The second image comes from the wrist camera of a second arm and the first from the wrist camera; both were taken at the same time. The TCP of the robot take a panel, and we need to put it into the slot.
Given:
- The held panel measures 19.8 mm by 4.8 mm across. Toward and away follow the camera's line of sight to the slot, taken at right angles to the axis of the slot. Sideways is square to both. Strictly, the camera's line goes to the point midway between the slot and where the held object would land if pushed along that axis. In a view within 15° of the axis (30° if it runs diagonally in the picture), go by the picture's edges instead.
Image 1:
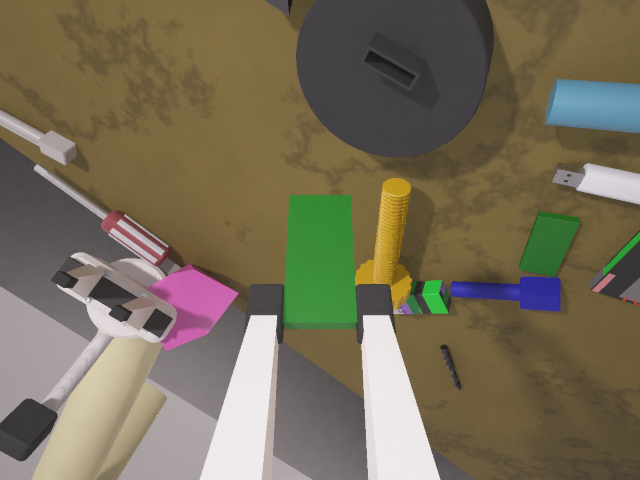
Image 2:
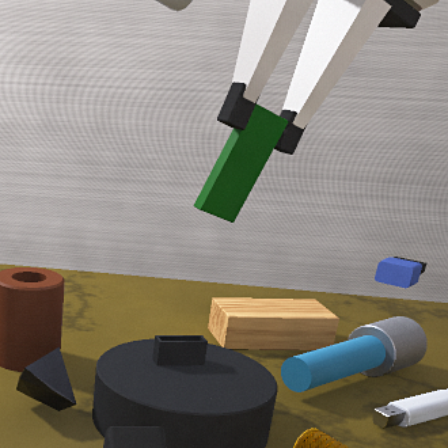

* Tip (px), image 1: (319, 199)
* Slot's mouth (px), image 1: (389, 68)
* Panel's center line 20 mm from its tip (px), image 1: (319, 250)
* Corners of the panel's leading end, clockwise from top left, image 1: (289, 194), (350, 194), (349, 203), (290, 203)
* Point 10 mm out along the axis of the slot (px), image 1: (383, 80)
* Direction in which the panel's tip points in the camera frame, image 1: [0.00, -0.83, 0.56]
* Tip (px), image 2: (213, 214)
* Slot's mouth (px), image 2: (181, 338)
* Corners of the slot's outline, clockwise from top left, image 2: (158, 336), (200, 336), (204, 340), (161, 340)
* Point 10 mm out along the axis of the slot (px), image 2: (183, 318)
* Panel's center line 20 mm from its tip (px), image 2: (237, 169)
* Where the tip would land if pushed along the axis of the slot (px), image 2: (194, 353)
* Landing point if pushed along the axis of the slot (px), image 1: (371, 104)

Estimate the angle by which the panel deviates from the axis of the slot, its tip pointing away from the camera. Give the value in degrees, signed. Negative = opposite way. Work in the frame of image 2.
-8

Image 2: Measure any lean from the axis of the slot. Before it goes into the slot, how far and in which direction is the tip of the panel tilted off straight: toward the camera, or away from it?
8° toward the camera

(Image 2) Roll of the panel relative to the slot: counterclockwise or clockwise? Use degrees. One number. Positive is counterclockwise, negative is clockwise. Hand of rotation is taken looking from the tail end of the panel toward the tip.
19

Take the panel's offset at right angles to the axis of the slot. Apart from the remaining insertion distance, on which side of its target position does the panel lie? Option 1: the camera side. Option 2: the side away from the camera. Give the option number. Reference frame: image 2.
1

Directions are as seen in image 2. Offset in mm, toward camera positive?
16 mm

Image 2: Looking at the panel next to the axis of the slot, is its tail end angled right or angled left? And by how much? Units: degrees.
20° right

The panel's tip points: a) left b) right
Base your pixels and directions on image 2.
a
